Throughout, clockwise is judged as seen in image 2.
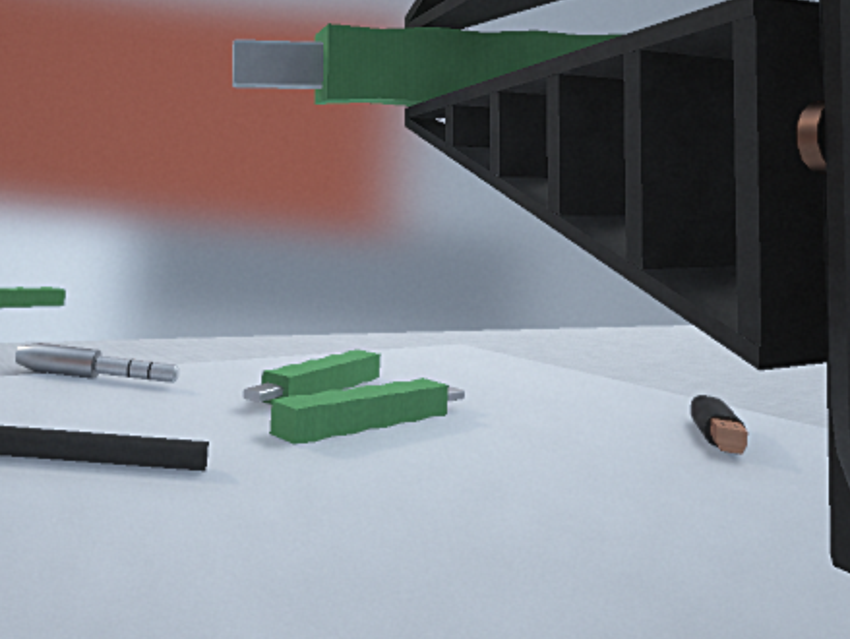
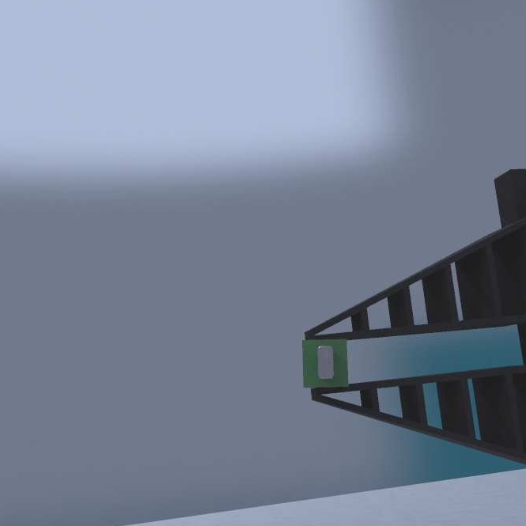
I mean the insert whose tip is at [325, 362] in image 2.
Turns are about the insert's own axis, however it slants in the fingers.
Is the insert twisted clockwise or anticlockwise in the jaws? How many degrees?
clockwise, 5 degrees
